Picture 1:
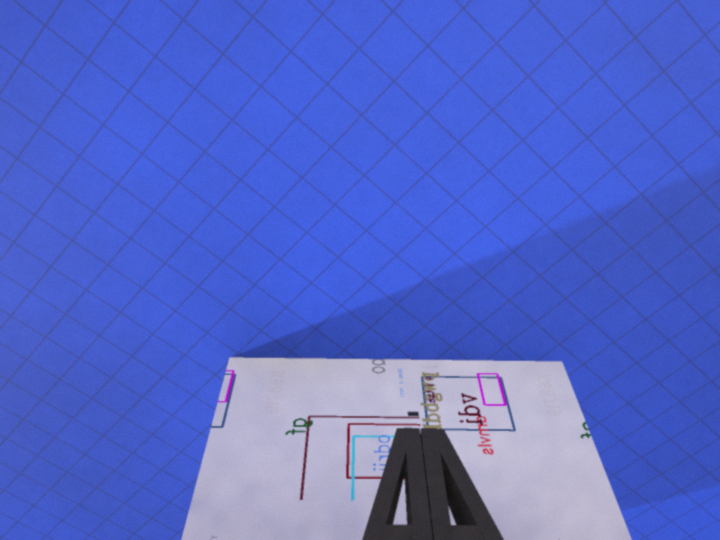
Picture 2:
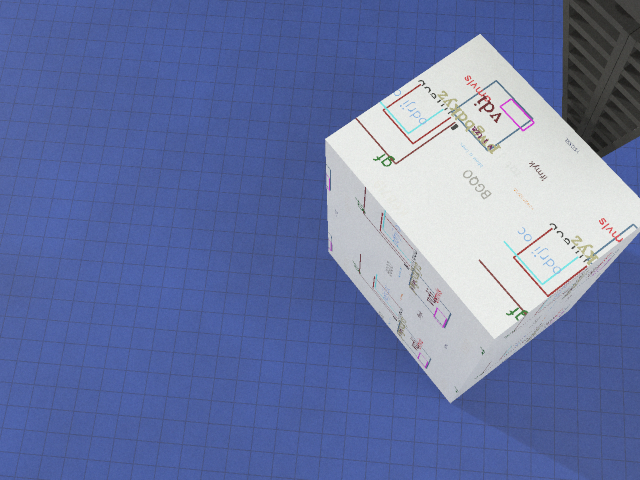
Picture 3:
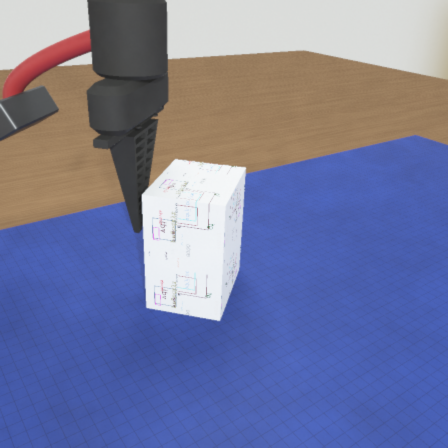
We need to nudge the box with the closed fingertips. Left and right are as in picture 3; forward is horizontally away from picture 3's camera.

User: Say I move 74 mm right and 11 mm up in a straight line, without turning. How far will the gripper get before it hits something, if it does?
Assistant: About 15 mm
